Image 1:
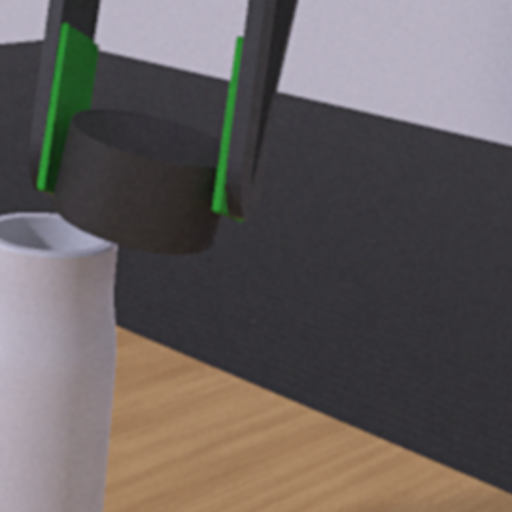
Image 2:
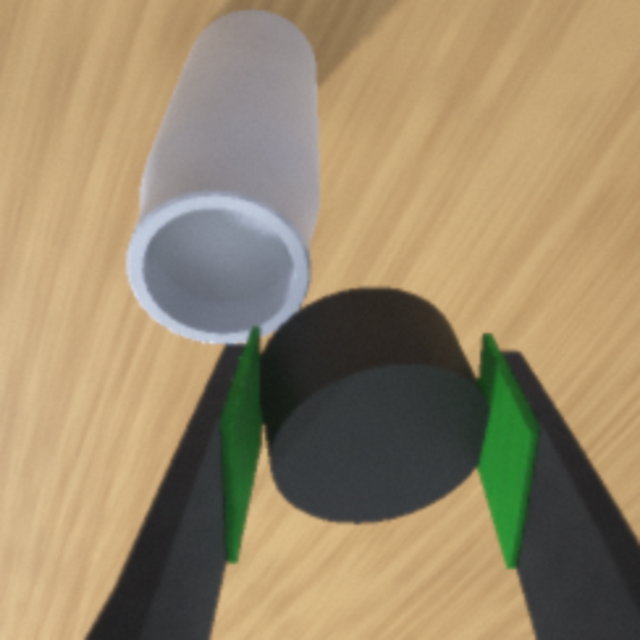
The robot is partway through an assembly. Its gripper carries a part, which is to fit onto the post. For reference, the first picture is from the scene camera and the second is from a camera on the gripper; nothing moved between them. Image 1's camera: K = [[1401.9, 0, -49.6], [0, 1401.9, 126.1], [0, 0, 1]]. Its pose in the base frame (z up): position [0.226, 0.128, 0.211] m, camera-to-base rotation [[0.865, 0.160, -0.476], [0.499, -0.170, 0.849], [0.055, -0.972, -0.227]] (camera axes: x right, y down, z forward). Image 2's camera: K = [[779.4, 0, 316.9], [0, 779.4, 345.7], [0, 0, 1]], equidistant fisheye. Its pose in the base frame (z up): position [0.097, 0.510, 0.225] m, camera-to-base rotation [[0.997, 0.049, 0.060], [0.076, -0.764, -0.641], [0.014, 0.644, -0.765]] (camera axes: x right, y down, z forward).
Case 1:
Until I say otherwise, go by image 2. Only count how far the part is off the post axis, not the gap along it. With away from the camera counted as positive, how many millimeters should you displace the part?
-12.9 mm

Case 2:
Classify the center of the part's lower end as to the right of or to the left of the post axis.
right

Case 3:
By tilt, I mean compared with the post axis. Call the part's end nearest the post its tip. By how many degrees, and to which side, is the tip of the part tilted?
9° to the left

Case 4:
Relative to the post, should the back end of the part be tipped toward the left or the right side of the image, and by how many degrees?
Toward the left side, 9 degrees
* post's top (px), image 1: [47, 232]
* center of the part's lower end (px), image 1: [132, 221]
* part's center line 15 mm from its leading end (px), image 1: [147, 159]
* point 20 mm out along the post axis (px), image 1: [53, 154]
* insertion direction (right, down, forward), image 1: [-0.05, 0.97, 0.23]
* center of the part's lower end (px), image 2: [358, 370]
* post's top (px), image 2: [217, 274]
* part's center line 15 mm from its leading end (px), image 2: [376, 428]
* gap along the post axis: 11.1 mm
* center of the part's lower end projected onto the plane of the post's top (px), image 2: [355, 332]
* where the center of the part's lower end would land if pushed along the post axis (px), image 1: [128, 267]
